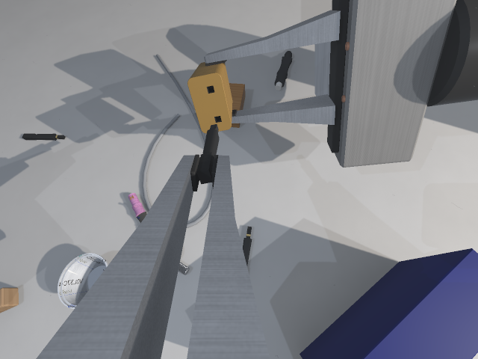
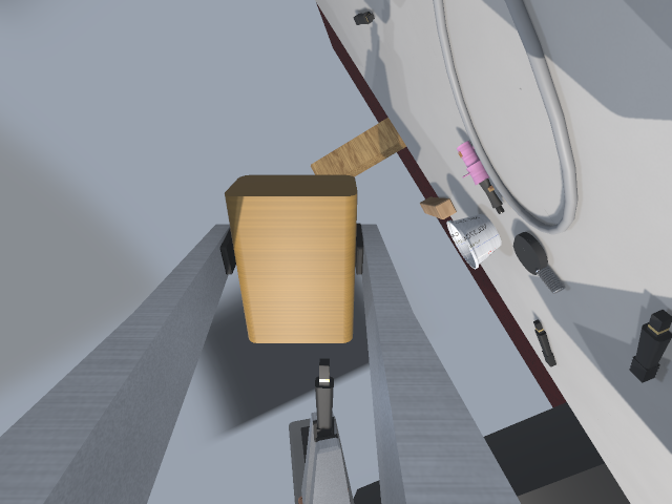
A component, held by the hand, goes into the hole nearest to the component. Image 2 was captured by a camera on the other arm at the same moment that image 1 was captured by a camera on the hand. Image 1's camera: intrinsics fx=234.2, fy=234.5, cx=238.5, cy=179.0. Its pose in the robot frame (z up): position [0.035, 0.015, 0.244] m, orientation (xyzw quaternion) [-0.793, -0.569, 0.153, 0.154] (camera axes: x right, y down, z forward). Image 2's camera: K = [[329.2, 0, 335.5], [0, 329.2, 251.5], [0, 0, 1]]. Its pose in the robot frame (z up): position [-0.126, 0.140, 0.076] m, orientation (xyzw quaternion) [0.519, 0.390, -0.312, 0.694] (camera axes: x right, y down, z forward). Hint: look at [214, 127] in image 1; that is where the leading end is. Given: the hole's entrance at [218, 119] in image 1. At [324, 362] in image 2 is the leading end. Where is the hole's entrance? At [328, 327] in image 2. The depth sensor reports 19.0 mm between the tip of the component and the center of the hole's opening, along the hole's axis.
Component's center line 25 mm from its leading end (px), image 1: [211, 145]
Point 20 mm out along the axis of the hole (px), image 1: [216, 130]
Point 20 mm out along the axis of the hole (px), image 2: [329, 364]
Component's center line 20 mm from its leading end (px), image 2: [324, 394]
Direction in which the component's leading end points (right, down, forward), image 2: [0.01, -0.88, -0.48]
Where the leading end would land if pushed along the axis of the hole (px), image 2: [323, 326]
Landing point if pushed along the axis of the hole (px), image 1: [216, 116]

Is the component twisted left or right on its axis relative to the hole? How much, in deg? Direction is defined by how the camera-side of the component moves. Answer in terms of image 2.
Can't tell exactly from this view: somewhere between 31° left and 3° right. I'd look again from closer, or from another side.

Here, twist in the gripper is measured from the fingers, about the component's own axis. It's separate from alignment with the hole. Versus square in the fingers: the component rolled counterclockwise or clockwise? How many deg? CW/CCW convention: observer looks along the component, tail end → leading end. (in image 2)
Hard to tell from this view: somewhere between 8° clockwise and 27° counterclockwise. A closer look or another angle would help.

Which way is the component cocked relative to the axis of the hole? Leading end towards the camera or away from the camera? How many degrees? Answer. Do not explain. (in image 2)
0°

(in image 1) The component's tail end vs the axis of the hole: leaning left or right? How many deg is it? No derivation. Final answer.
0°

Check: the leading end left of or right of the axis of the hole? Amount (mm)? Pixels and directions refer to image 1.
1 mm left

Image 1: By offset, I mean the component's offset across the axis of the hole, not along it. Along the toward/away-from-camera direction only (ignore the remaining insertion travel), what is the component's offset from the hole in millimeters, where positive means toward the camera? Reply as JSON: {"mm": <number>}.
{"mm": 2}

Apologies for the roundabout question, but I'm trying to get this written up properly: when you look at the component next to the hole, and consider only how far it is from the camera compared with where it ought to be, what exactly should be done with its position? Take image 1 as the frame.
Move it farther from the camera
